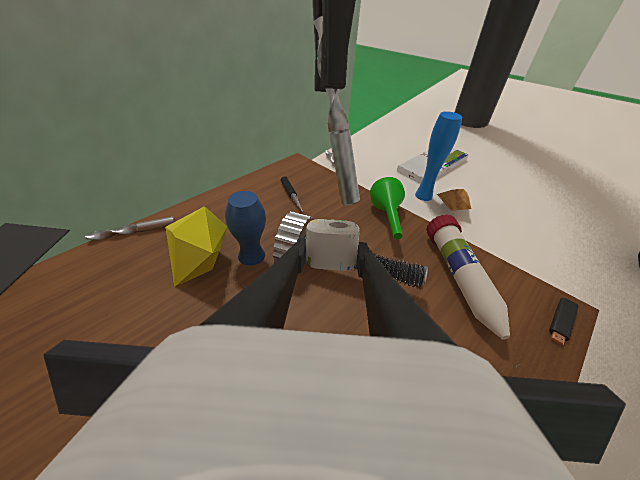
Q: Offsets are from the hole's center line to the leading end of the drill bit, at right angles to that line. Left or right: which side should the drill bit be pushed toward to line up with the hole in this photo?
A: left
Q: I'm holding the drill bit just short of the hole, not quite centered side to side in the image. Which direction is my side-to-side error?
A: Rightward.
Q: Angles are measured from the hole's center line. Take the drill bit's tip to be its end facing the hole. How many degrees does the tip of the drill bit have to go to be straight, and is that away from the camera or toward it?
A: 5°, toward the camera
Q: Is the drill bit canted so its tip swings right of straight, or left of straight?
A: Right
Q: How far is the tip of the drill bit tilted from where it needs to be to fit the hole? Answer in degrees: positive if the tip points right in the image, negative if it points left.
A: +13°
